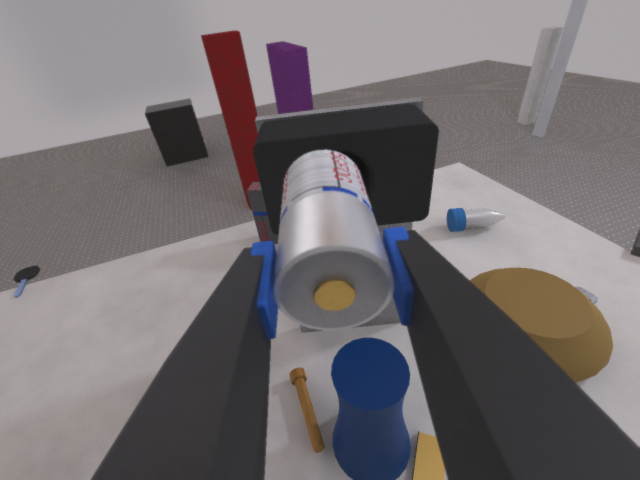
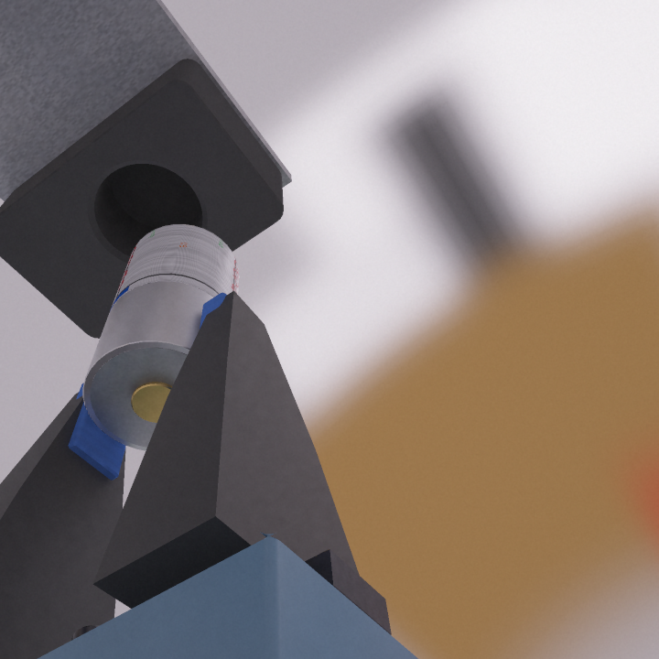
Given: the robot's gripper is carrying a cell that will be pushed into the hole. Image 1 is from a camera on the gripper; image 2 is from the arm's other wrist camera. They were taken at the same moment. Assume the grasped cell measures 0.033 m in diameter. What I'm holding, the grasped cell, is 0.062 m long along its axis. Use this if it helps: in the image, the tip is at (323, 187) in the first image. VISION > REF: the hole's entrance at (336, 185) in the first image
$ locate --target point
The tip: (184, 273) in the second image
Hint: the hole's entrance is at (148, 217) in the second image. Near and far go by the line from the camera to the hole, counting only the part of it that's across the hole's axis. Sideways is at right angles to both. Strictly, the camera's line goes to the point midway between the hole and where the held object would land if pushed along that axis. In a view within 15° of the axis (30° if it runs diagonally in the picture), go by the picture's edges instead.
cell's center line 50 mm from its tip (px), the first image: (331, 266)
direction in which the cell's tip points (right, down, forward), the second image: [-0.09, -0.55, 0.83]
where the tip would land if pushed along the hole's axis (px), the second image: (192, 236)
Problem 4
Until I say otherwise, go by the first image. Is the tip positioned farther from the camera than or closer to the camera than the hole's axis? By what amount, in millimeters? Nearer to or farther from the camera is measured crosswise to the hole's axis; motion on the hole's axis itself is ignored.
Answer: closer, 14.1 mm
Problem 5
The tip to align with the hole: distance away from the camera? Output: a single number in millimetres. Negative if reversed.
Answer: 14.1
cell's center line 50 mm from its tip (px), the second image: (163, 371)
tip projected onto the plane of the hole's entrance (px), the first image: (320, 161)
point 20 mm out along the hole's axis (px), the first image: (340, 205)
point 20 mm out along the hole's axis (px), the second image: (138, 243)
